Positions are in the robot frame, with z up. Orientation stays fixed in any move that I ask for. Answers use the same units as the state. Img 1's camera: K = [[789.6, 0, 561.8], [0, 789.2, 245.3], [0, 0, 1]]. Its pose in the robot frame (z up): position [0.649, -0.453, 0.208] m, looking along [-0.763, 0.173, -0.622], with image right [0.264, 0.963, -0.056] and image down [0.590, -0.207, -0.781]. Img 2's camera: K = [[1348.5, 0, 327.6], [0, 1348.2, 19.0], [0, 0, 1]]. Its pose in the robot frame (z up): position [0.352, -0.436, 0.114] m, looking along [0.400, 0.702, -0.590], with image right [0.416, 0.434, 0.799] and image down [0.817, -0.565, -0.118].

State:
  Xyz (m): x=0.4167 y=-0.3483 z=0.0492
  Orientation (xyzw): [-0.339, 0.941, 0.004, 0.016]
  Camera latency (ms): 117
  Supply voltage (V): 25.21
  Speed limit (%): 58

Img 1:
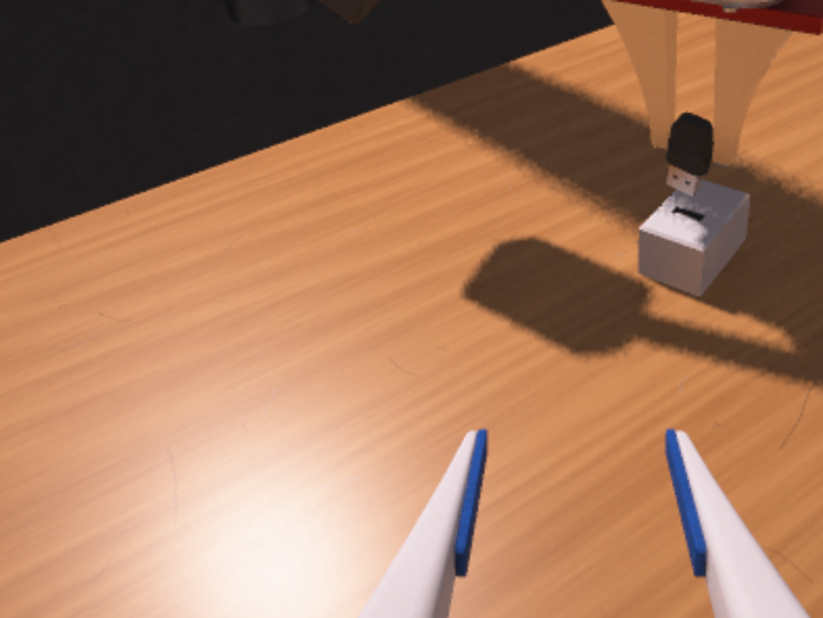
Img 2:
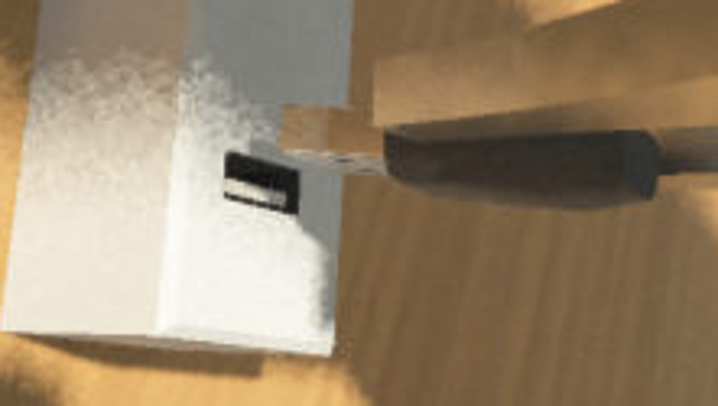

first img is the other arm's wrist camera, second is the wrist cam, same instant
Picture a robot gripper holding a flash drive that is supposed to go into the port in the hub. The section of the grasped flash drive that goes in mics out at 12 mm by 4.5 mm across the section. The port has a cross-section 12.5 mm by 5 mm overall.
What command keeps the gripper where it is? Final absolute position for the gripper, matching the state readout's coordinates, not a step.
x=0.4167 y=-0.3483 z=0.0492
